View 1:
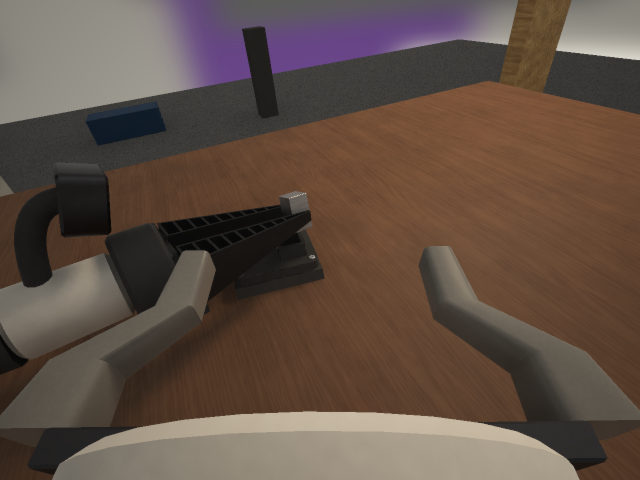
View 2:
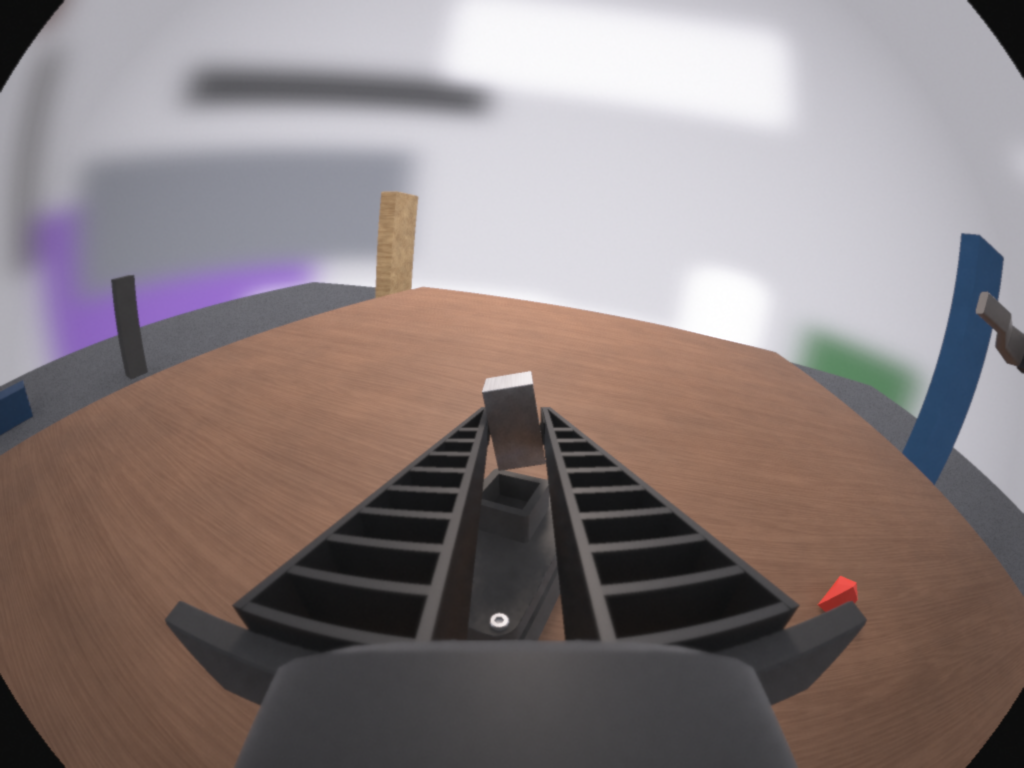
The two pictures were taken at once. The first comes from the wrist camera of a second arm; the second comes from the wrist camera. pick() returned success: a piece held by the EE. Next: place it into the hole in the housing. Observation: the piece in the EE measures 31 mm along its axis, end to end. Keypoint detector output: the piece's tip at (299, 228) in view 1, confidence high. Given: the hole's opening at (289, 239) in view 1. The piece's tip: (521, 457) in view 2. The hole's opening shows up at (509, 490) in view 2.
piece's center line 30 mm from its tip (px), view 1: (292, 196)
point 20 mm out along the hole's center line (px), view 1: (285, 220)
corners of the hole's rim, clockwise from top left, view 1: (278, 237), (297, 232), (301, 242), (281, 246)
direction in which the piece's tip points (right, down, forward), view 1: [0.16, 0.92, 0.36]
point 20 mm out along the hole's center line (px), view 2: (508, 445)
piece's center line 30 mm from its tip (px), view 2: (508, 384)
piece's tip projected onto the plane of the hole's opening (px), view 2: (521, 477)
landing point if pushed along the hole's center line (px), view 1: (300, 237)
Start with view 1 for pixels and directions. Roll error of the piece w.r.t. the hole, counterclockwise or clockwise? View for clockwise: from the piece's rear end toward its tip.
counterclockwise
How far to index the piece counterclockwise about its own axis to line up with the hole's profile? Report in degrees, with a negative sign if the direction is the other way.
-24
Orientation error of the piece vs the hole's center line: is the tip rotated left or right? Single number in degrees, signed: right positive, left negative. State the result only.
1
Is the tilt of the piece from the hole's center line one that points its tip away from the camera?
no
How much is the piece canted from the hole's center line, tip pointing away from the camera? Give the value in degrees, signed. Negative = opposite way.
-10
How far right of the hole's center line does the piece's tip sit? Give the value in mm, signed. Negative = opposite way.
10
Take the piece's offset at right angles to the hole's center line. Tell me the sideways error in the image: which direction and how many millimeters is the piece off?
Right, 10 mm
